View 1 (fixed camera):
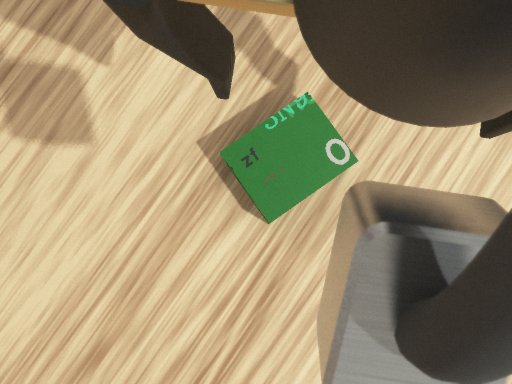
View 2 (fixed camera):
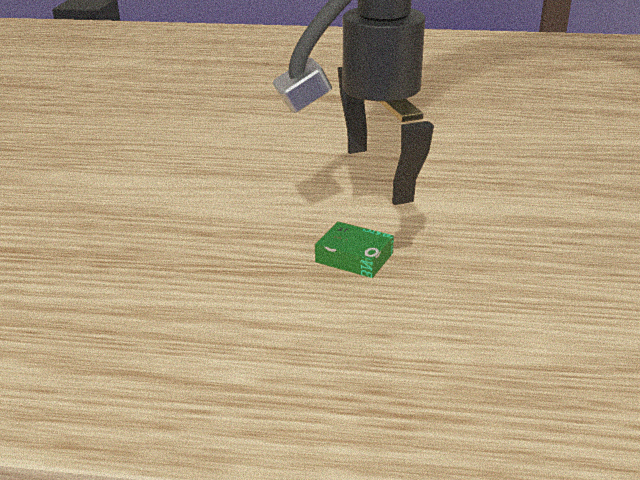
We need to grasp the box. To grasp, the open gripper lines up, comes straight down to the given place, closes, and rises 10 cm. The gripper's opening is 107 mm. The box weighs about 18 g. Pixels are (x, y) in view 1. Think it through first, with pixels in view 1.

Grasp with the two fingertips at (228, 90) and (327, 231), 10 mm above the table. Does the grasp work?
Way in: clear.
The fingers overlap it by 12 mm from their tips.
Width at the pads: 51 mm
Once gripped, the pads press on it head-on.
Weight: about 18 g
Center of mass: (287, 159), 5 mm horizontally from the middle of where it's gripped
The pads can hold that.
Answer: Yes.
